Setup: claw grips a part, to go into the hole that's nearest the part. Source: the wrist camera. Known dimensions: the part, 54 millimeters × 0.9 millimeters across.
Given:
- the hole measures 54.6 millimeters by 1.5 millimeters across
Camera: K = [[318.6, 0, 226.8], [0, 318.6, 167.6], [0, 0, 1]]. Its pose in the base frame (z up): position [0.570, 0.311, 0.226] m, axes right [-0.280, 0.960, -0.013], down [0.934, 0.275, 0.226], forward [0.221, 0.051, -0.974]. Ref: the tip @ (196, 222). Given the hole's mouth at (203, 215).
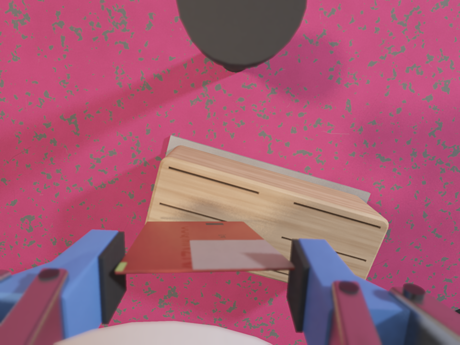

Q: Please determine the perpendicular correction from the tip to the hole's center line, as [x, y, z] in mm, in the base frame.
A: [-0.6, 3.3, 0.0]
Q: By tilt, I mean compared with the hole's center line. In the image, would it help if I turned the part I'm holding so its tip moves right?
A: Yes
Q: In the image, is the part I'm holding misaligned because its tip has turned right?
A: No
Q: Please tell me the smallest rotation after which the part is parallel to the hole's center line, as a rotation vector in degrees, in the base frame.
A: [5, 15, 0]
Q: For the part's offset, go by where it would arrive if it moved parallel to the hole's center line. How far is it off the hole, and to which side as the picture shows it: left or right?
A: 3 mm to the left
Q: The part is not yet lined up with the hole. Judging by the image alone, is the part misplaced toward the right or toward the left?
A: Toward the left
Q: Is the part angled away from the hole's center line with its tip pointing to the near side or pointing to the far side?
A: Far side
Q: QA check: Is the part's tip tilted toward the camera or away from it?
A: The tip is tilted 14.9° away from the camera.
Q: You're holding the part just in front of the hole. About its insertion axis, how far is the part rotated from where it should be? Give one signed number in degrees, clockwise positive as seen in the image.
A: -14.0°
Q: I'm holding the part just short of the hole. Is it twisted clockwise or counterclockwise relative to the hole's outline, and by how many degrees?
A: Counterclockwise, 14.0 degrees.
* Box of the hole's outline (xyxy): [160, 202, 246, 228]
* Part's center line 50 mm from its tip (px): (201, 242)
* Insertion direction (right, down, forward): [0.01, -0.23, 0.97]
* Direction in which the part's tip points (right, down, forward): [-0.14, 0.00, 0.99]
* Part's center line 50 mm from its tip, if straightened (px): (183, 269)
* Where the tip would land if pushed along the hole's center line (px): (198, 215)
